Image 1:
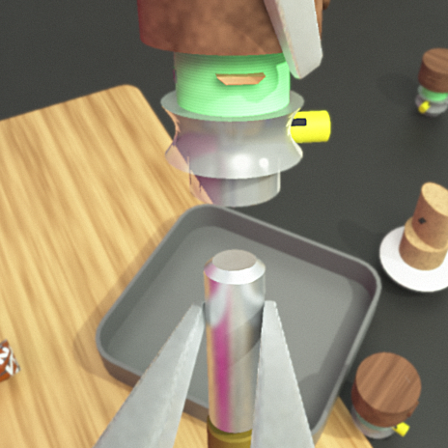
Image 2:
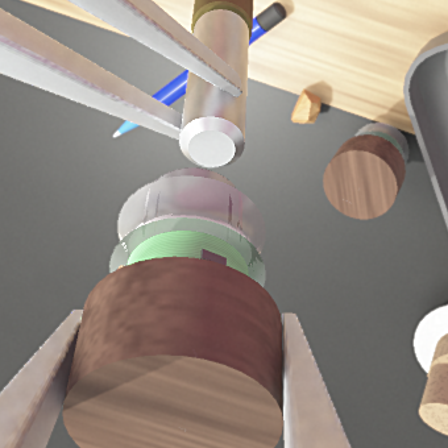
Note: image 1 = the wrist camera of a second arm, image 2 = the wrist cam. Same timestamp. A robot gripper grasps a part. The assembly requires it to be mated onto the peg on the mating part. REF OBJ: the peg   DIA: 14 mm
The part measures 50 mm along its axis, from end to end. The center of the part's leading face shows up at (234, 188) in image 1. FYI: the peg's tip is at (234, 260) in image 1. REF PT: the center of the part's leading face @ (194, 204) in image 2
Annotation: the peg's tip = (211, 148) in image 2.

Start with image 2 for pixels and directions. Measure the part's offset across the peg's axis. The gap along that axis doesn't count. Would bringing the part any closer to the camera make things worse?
Yes
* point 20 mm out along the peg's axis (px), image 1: (233, 178)
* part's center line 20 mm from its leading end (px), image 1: (232, 94)
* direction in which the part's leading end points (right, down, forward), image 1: [-0.02, 0.89, 0.46]
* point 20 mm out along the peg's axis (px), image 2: (206, 213)
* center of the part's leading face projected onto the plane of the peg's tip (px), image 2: (200, 144)
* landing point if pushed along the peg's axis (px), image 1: (235, 265)
